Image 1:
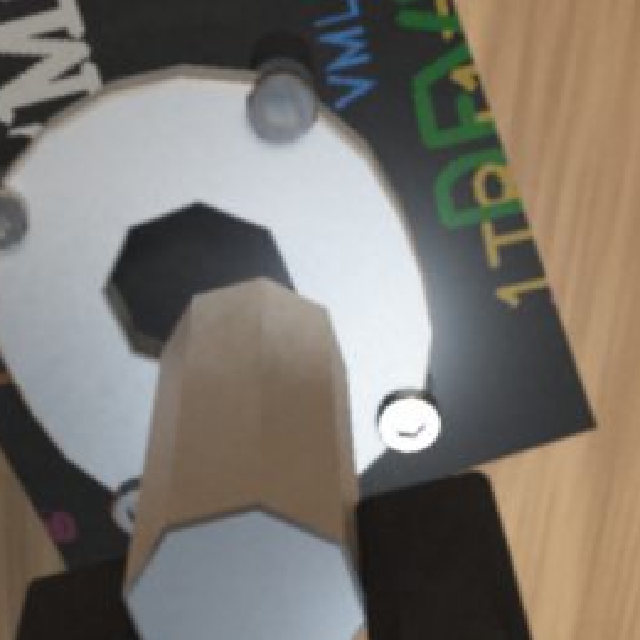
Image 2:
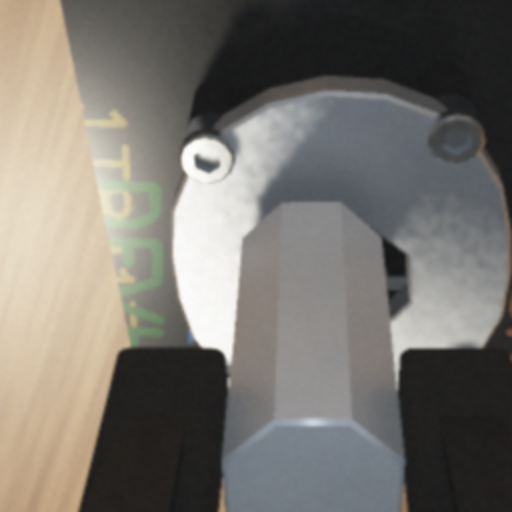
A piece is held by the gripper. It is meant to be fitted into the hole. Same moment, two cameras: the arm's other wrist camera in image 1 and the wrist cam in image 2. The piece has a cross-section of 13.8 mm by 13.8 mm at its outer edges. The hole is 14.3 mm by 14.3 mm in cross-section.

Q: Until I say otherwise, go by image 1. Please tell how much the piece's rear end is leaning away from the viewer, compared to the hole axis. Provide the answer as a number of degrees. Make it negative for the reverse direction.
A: 0
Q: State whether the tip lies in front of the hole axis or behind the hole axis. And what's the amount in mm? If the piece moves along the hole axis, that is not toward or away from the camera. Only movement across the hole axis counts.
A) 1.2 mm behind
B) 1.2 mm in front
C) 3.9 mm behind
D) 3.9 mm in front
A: C
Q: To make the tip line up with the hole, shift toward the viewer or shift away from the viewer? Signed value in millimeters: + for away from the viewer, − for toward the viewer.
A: -3.9
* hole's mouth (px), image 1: [199, 293]
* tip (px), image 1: [254, 359]
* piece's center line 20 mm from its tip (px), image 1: [250, 497]
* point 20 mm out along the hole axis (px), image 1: [184, 417]
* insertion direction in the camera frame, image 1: [0.04, -0.45, 0.89]
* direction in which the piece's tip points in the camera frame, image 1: [0.04, -0.45, 0.89]
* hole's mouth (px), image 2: [340, 284]
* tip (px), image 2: [311, 259]
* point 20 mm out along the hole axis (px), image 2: [346, 411]
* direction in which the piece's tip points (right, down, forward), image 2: [0.02, -0.51, 0.86]
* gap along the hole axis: 3.3 mm
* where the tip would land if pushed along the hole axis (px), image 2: [311, 241]
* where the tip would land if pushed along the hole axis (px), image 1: [255, 340]
